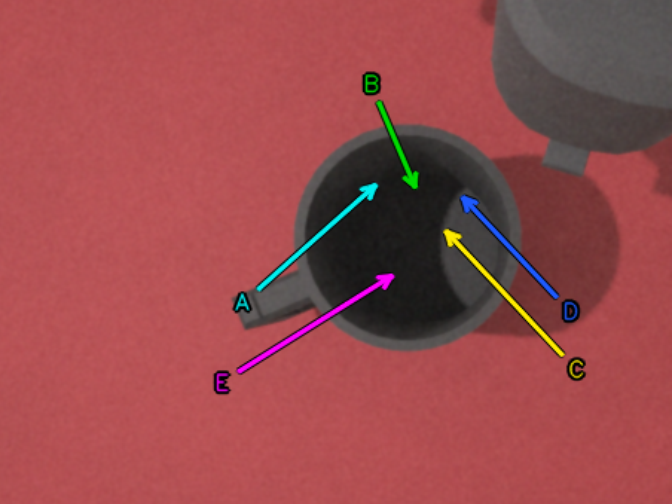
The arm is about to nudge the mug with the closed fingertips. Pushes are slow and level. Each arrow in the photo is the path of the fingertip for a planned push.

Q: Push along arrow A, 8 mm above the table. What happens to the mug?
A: It slides, and turns clockwise by about 35° (seen from above).
